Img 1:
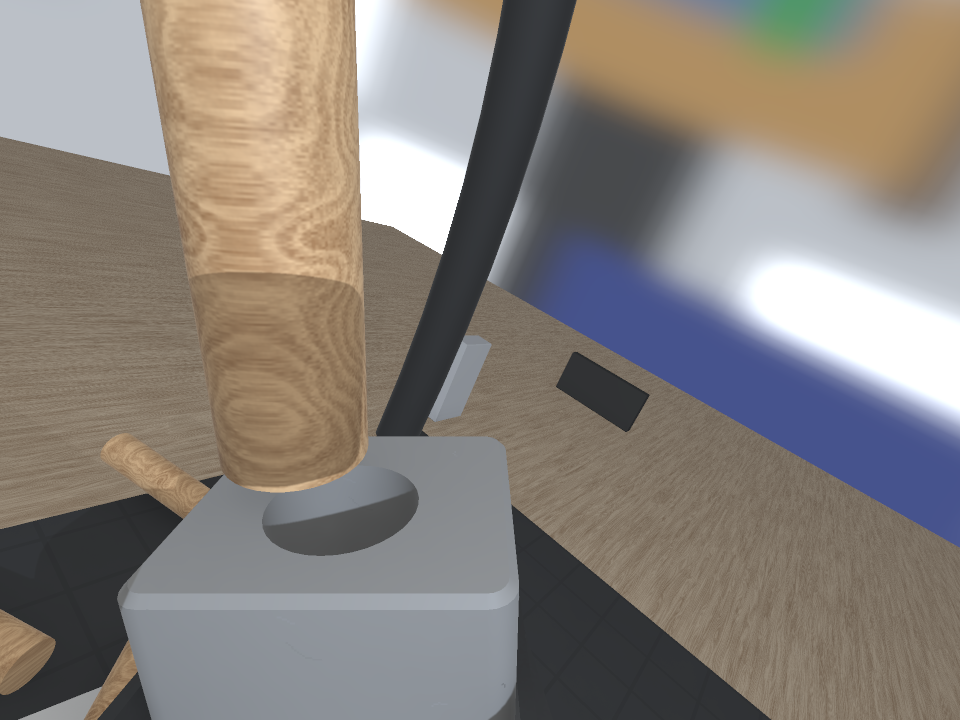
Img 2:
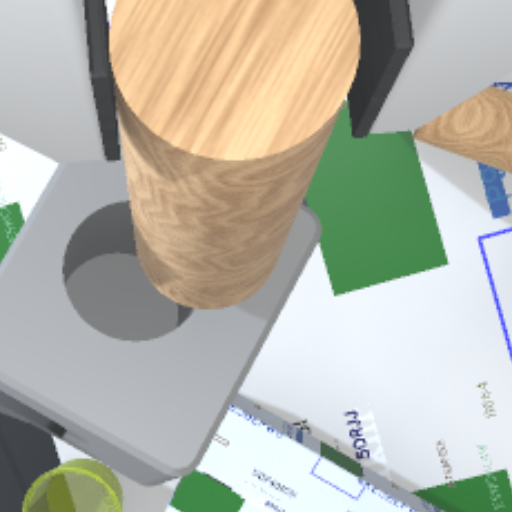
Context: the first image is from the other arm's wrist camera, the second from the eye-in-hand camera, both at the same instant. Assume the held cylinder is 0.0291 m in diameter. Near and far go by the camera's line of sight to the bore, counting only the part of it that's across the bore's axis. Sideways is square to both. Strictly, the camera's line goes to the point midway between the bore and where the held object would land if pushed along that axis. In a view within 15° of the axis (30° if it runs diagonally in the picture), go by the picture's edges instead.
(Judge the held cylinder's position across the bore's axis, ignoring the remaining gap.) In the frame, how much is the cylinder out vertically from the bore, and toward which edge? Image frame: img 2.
5.3 mm, toward the top edge
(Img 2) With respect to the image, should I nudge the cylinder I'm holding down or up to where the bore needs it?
down
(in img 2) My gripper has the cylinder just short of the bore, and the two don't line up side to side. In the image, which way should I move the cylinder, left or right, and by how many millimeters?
Left, 14.2 mm
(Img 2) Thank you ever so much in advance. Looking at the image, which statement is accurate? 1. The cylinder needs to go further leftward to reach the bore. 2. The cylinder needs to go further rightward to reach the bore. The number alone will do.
1
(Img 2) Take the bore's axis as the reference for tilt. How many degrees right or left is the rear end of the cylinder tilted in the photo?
6° left.
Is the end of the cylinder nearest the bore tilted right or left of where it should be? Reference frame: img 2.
right
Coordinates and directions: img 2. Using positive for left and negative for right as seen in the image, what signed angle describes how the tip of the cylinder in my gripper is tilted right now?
-6°
